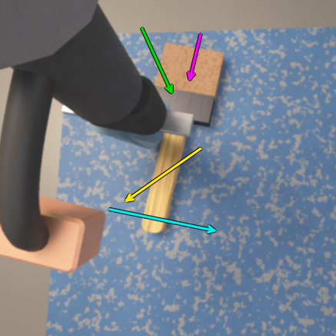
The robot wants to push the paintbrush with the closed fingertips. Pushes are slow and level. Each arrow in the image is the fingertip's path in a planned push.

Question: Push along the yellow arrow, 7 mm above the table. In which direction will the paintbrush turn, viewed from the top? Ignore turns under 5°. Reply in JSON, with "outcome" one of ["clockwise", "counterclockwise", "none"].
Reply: {"outcome": "clockwise"}
